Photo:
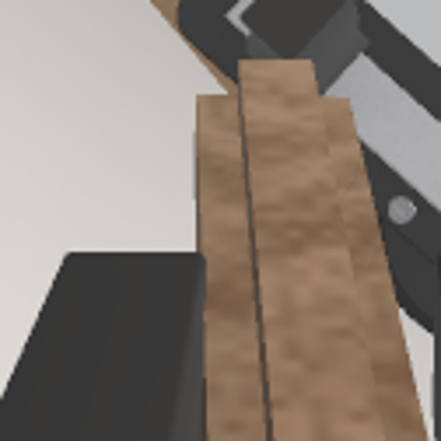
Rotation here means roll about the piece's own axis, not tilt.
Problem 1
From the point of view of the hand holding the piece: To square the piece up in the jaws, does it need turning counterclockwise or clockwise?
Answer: counterclockwise
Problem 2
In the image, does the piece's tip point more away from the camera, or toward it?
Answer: away
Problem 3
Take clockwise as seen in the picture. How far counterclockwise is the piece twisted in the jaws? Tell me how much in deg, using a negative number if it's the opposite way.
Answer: -4
